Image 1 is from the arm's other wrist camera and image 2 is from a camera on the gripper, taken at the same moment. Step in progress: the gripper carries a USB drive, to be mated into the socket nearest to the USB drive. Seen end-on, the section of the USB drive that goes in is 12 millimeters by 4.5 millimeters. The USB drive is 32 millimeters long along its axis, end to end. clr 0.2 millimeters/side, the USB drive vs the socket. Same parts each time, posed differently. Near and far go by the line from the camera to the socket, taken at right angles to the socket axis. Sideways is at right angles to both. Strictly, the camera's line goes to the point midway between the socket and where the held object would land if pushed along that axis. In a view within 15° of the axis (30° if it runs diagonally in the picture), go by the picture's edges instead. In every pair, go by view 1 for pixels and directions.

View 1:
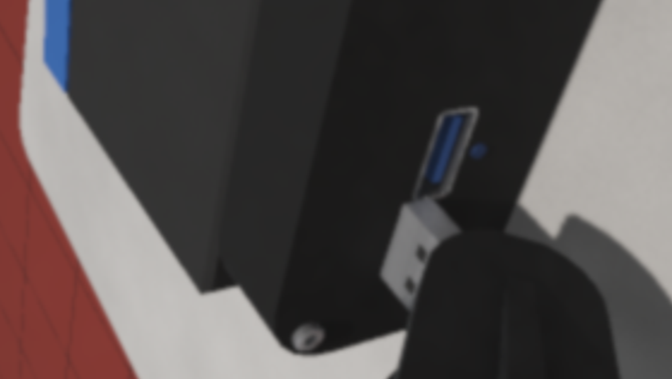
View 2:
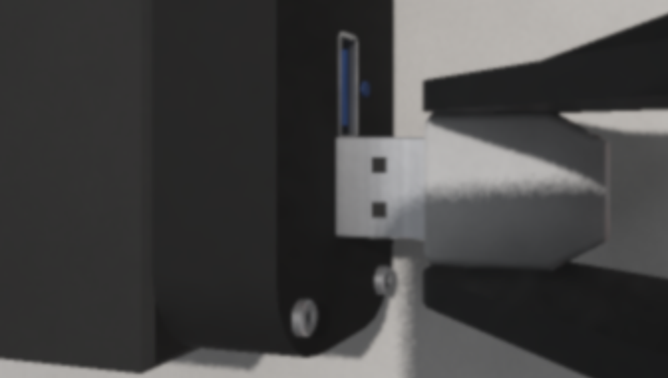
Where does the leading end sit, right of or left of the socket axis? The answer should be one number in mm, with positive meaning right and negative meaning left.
-10

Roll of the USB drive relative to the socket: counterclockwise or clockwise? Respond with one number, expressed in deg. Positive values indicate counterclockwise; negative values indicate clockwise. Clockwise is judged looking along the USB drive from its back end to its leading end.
0

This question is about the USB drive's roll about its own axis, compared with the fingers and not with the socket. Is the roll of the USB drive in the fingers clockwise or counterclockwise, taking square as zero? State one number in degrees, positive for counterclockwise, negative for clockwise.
0

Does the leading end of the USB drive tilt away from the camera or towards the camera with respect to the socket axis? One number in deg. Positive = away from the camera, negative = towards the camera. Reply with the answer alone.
0

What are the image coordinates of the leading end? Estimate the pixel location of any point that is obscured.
(405,236)

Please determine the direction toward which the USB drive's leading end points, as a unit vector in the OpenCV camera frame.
[-0.59, -0.65, 0.48]

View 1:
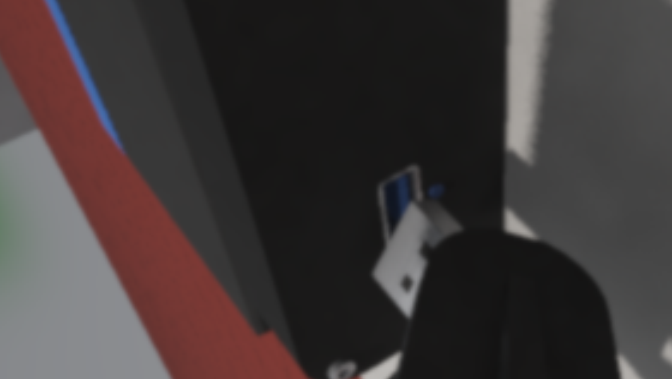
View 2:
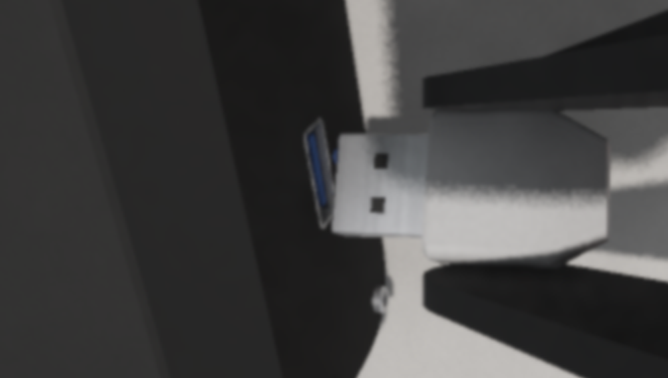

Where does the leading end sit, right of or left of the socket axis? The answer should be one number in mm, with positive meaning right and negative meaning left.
-2

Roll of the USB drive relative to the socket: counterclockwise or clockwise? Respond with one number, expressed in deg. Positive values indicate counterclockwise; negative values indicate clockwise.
-35

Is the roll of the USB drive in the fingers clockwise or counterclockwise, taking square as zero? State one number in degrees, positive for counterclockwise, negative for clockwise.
-12

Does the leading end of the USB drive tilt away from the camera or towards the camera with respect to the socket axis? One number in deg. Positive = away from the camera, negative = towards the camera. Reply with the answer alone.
0

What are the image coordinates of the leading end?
(403,237)

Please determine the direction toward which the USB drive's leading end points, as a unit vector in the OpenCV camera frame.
[-0.60, -0.65, 0.46]

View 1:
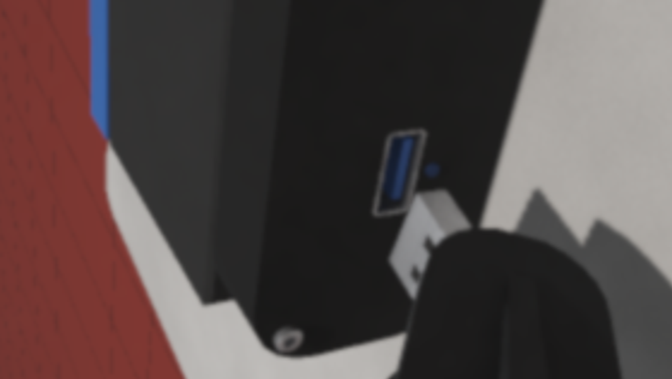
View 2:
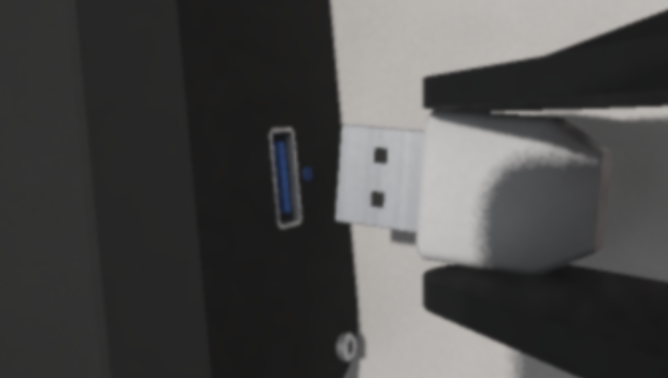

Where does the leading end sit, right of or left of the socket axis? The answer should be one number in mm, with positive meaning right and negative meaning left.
-3

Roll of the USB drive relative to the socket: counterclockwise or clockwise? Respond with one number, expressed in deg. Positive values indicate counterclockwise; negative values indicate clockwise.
-2

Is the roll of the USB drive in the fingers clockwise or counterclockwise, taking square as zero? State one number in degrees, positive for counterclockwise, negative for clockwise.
0

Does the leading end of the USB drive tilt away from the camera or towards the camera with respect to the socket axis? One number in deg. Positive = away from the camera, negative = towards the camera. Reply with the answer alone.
-7

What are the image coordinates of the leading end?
(416,225)

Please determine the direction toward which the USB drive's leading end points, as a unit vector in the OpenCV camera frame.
[-0.49, -0.73, 0.48]

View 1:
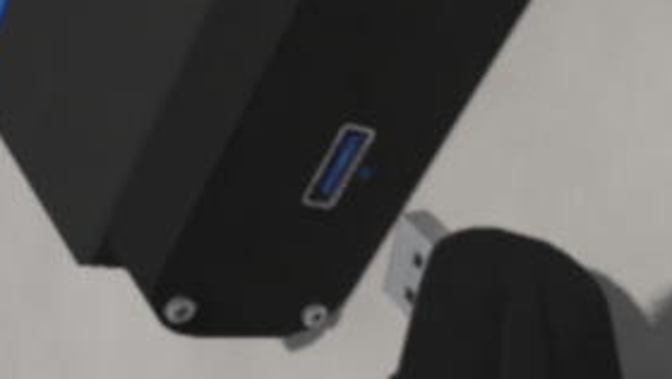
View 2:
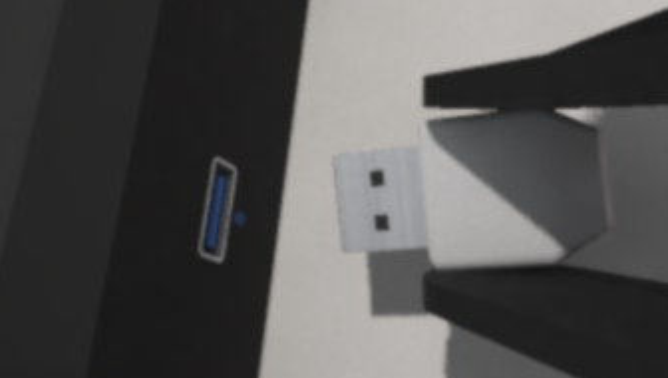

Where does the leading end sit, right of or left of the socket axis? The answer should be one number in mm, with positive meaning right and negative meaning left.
-1

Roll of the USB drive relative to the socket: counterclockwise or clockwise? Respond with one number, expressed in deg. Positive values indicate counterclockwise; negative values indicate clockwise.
20

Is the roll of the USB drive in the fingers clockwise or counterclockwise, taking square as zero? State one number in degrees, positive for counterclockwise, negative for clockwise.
0

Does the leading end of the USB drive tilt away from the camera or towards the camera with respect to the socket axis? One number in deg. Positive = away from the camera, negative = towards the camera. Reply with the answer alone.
4

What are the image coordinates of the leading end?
(403,249)

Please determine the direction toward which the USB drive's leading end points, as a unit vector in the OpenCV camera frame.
[-0.60, -0.58, 0.56]

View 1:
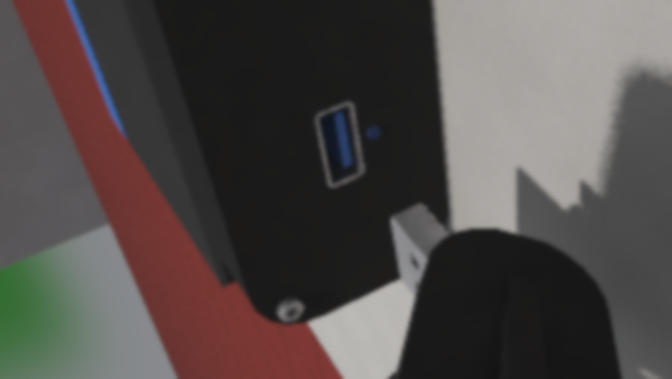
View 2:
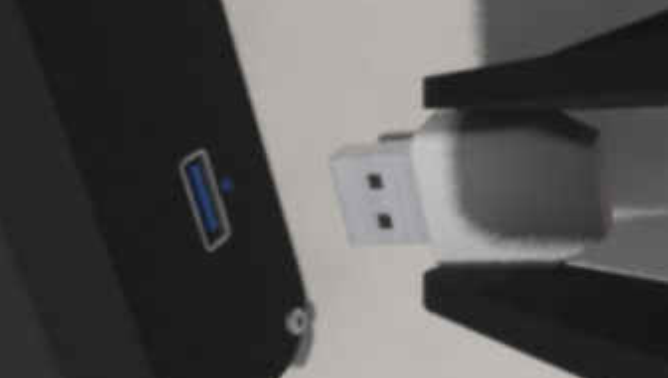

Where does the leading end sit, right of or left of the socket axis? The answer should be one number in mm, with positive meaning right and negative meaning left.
-1

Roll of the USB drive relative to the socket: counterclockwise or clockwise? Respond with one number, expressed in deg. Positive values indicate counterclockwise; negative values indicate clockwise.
2

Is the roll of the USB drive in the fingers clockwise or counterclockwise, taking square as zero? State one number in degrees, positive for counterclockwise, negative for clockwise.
22

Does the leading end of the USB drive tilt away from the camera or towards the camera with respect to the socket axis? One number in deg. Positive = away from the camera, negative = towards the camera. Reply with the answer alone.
-1

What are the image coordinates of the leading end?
(410,242)

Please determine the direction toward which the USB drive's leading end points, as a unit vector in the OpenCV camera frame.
[-0.54, -0.62, 0.57]
